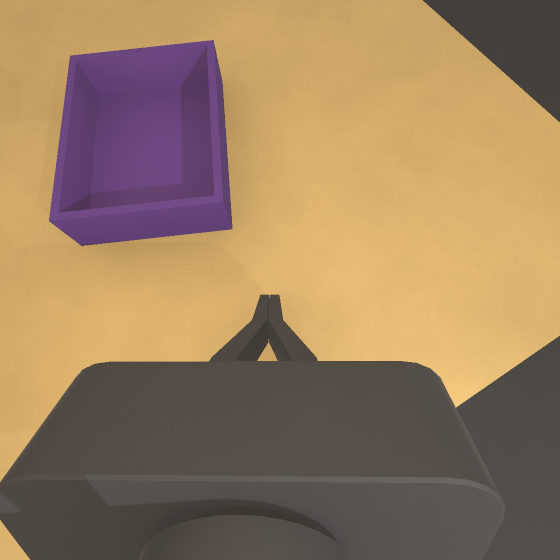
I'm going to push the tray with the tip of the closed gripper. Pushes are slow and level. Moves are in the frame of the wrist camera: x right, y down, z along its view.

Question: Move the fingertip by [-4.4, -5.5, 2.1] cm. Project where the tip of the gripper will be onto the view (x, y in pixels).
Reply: [188, 199]

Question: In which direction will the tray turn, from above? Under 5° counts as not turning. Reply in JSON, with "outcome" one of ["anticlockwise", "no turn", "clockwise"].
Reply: {"outcome": "no turn"}
